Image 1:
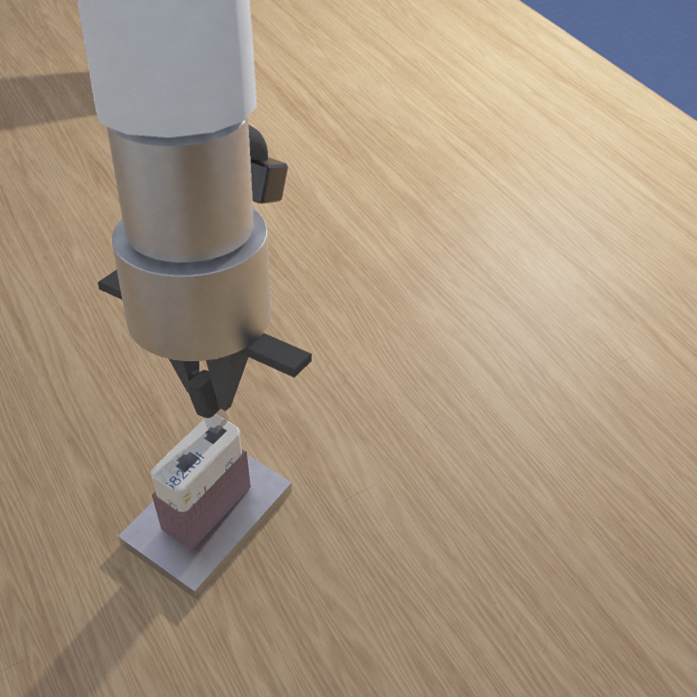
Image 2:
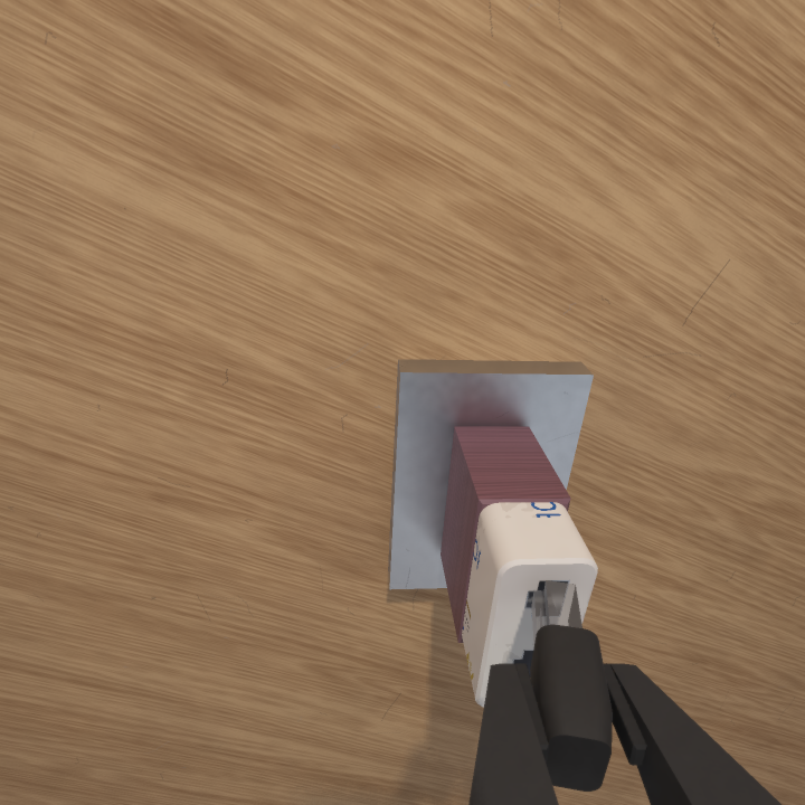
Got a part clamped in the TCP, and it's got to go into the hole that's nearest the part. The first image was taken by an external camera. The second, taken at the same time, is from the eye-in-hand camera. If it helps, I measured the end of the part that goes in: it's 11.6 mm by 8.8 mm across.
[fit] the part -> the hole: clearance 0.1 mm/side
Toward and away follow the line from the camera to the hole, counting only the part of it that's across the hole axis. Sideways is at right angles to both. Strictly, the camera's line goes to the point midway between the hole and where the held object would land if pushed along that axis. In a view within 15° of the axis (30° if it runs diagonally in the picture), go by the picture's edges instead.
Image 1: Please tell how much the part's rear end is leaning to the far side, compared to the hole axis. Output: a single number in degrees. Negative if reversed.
11
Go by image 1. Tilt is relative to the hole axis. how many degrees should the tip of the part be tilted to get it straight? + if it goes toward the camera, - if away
-11°
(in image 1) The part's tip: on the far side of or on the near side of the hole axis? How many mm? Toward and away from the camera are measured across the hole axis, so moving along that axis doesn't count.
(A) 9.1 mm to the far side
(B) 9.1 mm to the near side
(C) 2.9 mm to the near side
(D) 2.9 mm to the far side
D
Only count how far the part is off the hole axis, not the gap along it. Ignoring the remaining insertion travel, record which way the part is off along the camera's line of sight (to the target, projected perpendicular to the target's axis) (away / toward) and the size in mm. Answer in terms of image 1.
Away, 2.9 mm
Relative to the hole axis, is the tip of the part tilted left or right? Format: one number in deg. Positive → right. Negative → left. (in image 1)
9
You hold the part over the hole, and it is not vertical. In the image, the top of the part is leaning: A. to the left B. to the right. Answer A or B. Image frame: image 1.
A
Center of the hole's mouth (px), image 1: [215, 434]
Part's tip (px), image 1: [218, 425]
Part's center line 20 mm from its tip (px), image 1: [209, 401]
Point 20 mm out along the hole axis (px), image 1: [212, 413]
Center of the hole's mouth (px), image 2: [549, 599]
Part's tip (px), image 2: [556, 600]
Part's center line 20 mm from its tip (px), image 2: [565, 675]
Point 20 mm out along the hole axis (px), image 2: [580, 673]
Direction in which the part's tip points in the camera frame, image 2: [0.17, -0.44, 0.88]
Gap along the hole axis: 3.9 mm
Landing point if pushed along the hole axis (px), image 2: [551, 587]
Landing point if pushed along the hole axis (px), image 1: [219, 429]
